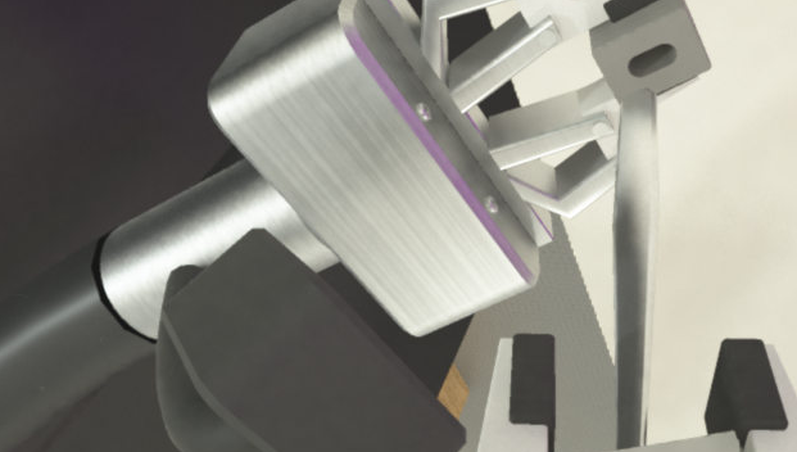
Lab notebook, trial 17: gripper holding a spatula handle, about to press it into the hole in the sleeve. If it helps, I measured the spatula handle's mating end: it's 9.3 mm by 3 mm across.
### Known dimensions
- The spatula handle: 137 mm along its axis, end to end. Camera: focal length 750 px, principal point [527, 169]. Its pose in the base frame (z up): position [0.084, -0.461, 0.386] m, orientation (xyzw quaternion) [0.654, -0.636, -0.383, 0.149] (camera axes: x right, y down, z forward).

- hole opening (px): [652, 60]
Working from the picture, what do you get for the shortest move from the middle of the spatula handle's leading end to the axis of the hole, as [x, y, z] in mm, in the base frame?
[2.5, -4.3, -1.9]
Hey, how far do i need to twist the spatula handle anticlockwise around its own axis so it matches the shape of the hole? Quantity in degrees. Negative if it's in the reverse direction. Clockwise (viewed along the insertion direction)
3
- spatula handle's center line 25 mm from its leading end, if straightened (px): [651, 151]
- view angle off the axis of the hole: 28°
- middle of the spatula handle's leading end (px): [638, 93]
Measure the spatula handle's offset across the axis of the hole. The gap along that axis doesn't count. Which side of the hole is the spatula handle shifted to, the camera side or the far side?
The far side, 1.6 mm.
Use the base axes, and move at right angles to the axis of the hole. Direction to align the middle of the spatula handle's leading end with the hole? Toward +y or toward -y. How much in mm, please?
4.3 mm -y
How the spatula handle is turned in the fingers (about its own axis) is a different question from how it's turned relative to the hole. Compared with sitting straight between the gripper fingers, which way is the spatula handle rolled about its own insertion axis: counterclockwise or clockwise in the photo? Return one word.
counterclockwise
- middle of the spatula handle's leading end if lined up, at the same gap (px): [658, 82]
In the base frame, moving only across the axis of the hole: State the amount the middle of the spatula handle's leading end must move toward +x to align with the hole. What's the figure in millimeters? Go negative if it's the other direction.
2.5
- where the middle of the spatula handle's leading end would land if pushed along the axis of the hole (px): [633, 71]
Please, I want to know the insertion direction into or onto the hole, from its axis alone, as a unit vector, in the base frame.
[-0.16, 0.31, -0.94]
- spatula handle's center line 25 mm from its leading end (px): [637, 152]
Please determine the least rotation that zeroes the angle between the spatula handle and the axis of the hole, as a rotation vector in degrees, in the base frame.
[7, 1, -1]
